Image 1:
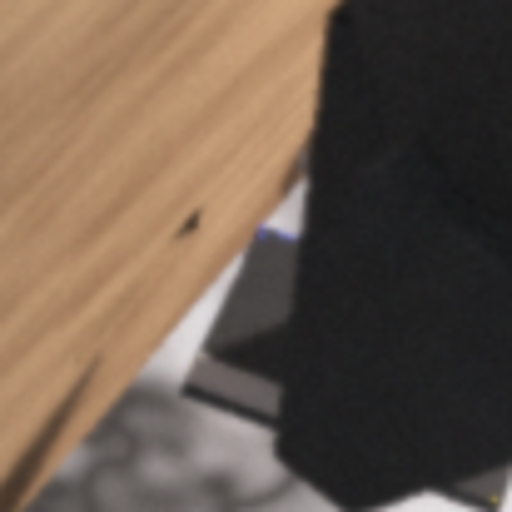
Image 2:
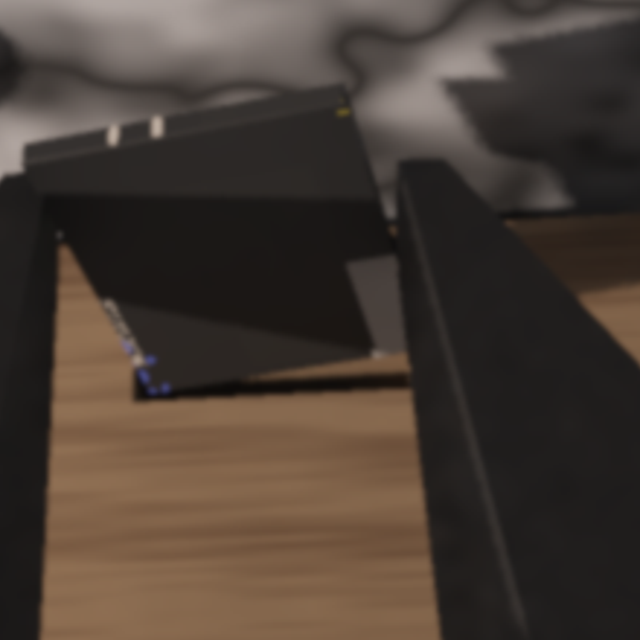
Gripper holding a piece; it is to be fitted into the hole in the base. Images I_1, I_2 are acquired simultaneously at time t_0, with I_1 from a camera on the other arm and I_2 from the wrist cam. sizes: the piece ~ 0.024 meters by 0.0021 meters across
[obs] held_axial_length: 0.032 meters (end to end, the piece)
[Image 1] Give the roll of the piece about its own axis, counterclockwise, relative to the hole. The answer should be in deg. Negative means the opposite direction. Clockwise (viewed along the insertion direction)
0.8
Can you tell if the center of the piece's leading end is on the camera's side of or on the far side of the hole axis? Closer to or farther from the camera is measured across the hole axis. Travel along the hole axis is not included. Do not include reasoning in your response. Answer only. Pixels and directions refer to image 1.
Camera's side
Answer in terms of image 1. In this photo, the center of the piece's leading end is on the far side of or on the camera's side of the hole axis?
Camera's side
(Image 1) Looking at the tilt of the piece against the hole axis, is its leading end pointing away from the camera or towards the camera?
Towards
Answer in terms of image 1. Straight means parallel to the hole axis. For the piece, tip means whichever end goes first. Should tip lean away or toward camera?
away
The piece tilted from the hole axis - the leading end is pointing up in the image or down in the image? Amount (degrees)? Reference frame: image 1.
Down, 3.5 degrees
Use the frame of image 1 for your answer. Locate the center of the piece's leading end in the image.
(220, 306)
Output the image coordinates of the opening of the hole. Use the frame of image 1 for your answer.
(140, 283)
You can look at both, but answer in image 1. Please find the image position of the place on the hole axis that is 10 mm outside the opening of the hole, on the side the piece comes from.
(225, 322)
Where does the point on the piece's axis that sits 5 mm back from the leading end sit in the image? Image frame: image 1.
(267, 324)
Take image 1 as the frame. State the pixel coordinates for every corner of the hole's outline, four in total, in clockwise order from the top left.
(202, 202), (197, 229), (74, 369), (77, 343)
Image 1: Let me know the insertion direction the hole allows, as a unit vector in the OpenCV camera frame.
[-0.83, -0.45, 0.34]
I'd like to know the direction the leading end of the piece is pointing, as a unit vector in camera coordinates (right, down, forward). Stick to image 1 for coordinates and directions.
[-0.91, -0.38, 0.17]
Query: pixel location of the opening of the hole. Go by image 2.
(270, 377)
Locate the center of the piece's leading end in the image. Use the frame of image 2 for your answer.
(285, 362)
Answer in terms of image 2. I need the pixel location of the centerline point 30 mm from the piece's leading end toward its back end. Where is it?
(187, 140)
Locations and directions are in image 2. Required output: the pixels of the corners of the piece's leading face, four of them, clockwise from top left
(152, 373), (423, 330), (425, 351), (151, 394)
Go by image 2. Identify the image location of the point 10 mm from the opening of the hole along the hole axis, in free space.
(263, 325)
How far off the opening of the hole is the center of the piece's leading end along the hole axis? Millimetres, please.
9.8 mm
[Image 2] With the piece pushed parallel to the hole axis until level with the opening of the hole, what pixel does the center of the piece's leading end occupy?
(291, 413)
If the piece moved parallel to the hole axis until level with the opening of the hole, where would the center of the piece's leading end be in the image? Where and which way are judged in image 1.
(134, 267)
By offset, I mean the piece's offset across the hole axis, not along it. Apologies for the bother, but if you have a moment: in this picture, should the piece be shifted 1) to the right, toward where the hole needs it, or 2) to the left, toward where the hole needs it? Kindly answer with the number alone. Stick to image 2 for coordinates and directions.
2
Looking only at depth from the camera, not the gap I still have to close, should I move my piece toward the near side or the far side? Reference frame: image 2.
Toward the far side.
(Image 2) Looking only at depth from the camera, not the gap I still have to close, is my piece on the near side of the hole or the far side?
It's on the near side.
